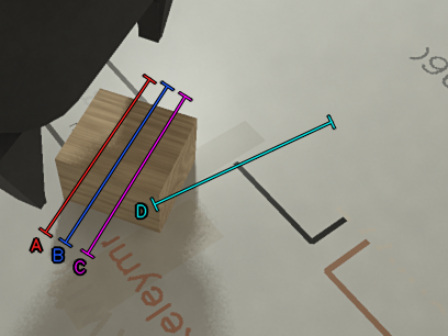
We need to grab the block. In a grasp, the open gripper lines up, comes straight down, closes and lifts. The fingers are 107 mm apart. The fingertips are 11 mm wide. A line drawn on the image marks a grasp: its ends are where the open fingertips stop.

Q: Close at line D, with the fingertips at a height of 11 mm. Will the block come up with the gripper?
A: No.
